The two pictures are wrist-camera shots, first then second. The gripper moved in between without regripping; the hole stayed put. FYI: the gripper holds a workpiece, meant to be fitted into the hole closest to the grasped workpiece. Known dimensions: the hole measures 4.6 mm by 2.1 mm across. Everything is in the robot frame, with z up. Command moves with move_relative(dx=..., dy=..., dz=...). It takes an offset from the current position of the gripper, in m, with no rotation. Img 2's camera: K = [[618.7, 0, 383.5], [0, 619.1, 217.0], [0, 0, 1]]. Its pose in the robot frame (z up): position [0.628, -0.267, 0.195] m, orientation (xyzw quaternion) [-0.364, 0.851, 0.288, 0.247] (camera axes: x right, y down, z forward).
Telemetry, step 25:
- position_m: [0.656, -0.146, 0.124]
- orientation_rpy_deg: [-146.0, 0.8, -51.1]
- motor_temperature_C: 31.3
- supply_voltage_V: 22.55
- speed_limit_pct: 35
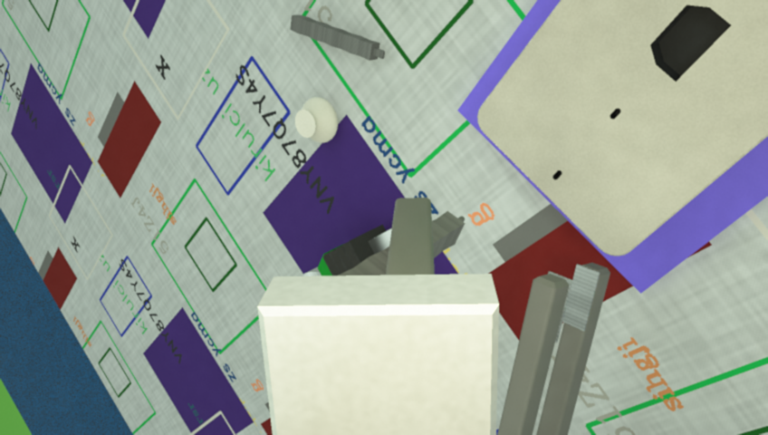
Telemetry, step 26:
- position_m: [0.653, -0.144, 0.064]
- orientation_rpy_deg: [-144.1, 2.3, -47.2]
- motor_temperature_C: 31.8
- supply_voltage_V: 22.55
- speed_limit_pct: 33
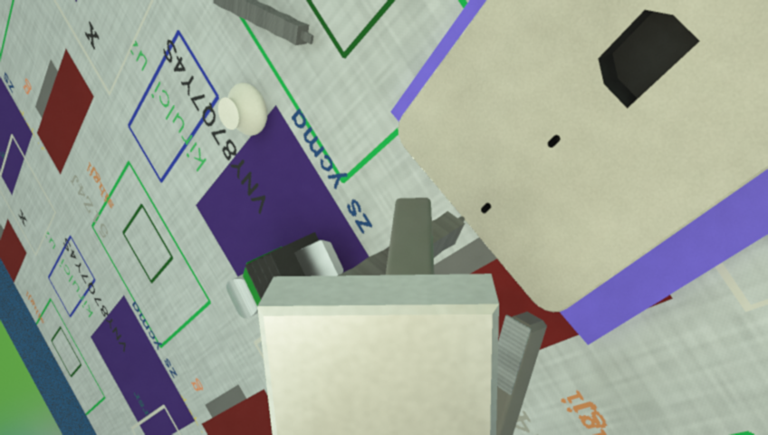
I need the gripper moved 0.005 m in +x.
move_relative(dx=0.005, dy=0.000, dz=0.000)
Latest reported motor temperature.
31.8 C
